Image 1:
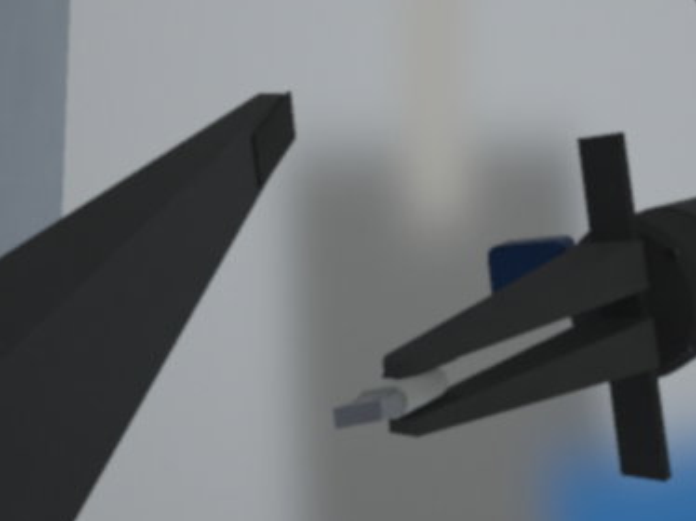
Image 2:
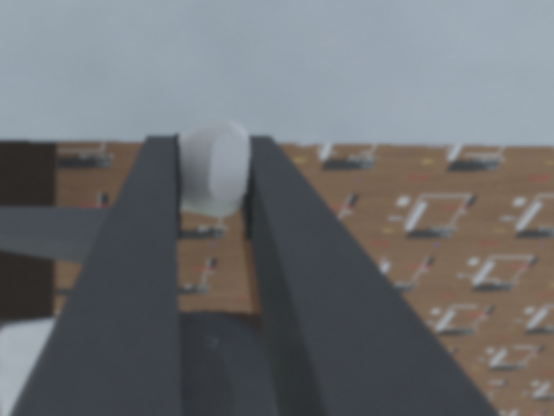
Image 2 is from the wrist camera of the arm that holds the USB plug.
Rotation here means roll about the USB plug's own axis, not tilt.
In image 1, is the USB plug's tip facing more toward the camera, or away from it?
Toward

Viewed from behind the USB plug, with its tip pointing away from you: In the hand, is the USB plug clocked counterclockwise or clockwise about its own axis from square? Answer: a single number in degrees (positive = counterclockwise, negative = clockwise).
-7

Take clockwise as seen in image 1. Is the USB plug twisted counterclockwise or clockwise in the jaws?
Counterclockwise

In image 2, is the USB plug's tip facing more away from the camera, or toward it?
Away

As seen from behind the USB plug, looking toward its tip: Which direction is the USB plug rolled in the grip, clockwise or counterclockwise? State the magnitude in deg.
7 deg clockwise
